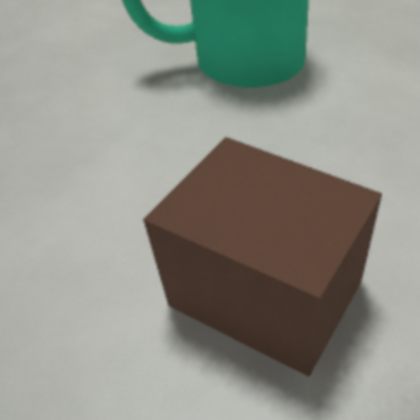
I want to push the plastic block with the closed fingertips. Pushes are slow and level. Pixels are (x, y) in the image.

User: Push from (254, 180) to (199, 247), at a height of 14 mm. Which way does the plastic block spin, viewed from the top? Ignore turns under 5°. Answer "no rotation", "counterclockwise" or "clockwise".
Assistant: counterclockwise
